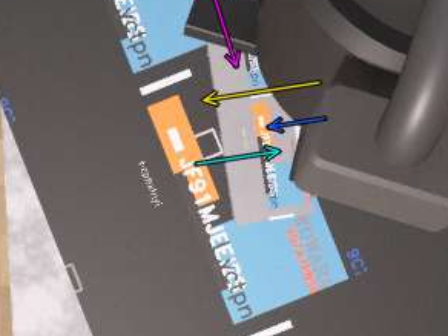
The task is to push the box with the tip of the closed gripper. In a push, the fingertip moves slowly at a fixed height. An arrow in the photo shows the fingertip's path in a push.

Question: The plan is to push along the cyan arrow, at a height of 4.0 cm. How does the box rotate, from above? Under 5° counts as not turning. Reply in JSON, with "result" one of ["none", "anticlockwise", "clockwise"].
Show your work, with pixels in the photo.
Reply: The push goes from (196, 164) to (278, 151).
In the photo, it goes mostly right.
The center of mass is at (257, 127).
The push's line passes below the center of mass.
Pushing right, below the center of mass, turns it counterclockwise.
Answer: {"result": "anticlockwise"}
